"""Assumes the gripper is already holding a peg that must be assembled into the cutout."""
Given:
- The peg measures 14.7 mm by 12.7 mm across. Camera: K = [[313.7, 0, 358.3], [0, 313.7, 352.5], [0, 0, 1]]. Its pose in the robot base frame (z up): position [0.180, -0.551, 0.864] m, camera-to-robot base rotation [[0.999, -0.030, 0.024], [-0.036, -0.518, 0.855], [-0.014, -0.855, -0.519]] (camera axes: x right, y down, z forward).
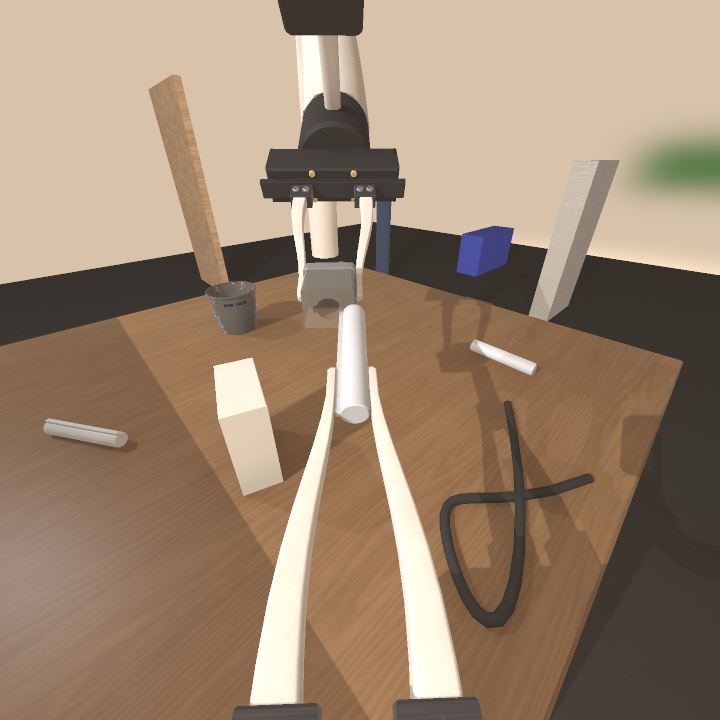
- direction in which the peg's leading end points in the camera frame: [-0.02, -0.65, 0.76]
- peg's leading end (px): (353, 312)
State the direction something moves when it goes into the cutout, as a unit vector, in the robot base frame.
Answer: [0.01, 0.99, 0.13]
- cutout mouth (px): (328, 309)
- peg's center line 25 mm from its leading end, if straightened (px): (354, 338)
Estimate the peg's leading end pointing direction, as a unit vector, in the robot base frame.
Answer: [0.02, 0.99, 0.16]
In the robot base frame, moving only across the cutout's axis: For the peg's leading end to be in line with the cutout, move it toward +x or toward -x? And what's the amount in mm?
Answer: 14.7 mm -x
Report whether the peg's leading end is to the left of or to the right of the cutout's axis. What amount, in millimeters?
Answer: 14.8 mm right
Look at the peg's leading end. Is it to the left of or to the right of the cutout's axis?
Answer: right
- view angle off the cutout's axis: 31°
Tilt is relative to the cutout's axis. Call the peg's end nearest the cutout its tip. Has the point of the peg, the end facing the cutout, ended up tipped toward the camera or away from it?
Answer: Toward the camera
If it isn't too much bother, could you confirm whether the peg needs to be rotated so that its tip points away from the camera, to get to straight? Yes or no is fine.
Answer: Yes
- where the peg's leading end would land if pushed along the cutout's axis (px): (353, 310)
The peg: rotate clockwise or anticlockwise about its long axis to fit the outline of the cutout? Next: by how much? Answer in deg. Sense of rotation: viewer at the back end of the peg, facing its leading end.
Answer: 0°
